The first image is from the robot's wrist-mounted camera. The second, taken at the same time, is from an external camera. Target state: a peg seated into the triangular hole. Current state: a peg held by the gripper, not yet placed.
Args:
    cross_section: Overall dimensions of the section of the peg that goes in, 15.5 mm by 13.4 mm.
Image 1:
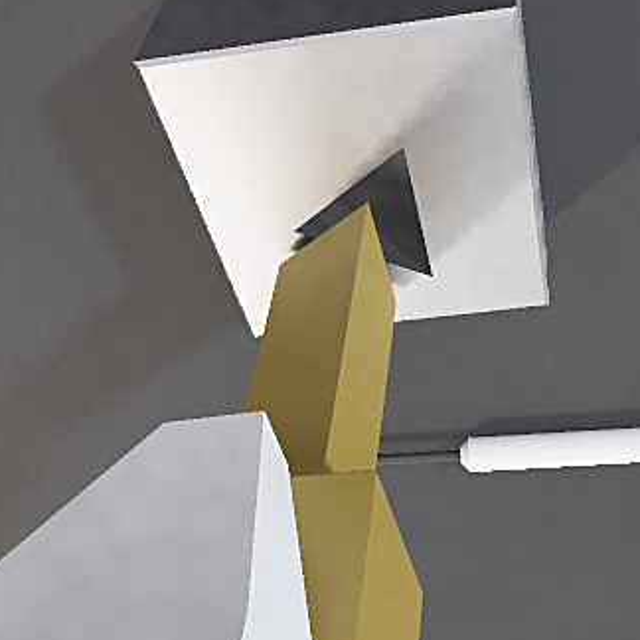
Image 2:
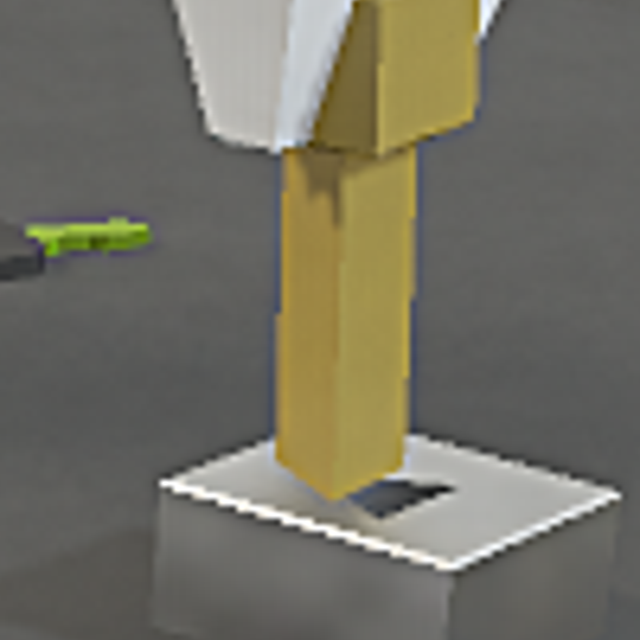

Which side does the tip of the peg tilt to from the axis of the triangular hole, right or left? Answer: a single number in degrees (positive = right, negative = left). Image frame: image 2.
+3

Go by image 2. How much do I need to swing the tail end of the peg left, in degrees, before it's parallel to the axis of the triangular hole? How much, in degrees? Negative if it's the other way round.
-3

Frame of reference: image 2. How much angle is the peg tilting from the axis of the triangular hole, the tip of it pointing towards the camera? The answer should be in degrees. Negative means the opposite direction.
-1

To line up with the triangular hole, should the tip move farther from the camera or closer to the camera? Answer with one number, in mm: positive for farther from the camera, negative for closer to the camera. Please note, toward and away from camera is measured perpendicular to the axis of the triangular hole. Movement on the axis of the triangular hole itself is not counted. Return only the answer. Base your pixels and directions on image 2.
+0.8
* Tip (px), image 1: (348, 257)
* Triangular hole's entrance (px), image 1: (376, 221)
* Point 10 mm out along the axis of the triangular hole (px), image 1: (370, 271)
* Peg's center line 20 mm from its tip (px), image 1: (327, 373)
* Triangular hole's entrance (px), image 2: (383, 492)
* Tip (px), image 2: (337, 477)
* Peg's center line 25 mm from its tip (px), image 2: (344, 274)
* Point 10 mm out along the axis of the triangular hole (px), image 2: (391, 412)
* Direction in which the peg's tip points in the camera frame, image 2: [0.00, 0.89, 0.45]
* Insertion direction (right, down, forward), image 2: [-0.06, 0.90, 0.43]
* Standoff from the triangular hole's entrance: 1.7 mm
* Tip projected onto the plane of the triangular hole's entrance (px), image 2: (336, 490)
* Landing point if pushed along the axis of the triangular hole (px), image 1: (349, 249)
